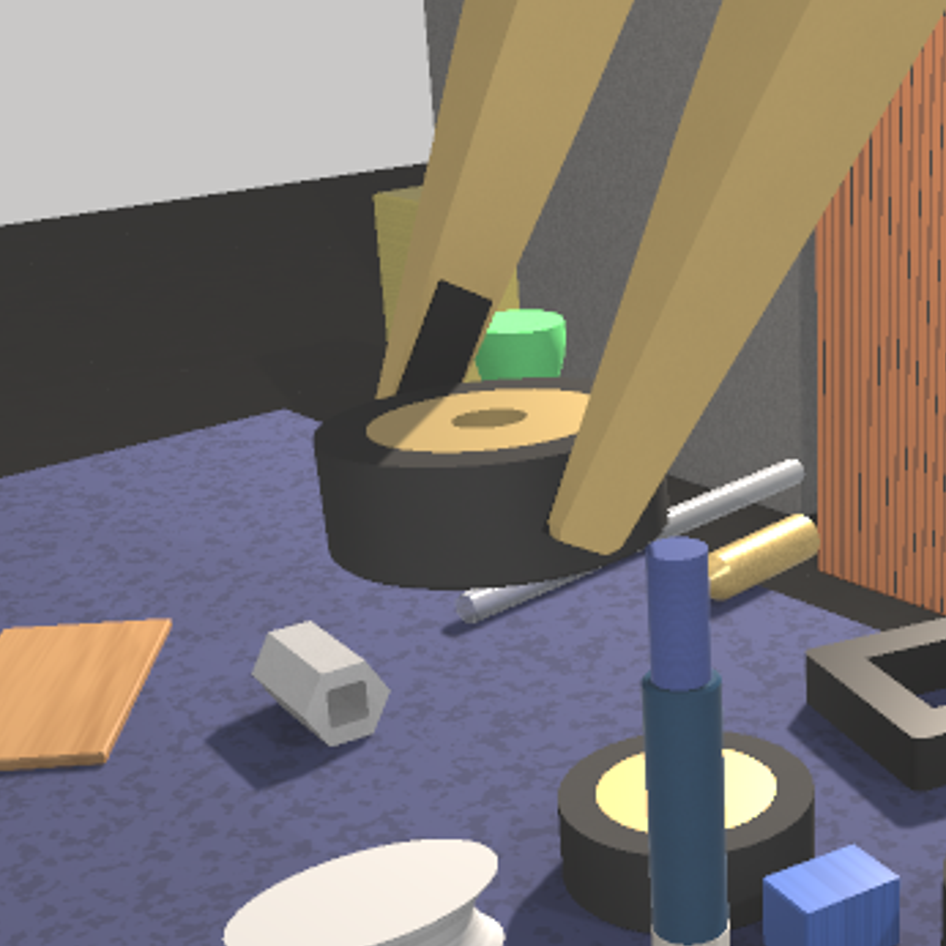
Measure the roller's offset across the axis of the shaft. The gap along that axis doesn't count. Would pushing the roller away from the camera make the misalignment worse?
Yes
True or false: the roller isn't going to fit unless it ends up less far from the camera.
True
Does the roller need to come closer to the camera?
Yes.
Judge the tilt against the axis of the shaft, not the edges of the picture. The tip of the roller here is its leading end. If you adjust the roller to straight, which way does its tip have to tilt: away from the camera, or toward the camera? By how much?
Away from the camera, 2.7 degrees
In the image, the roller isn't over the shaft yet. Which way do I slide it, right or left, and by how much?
Right, 26.6 mm
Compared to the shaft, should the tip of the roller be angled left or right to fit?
Left.
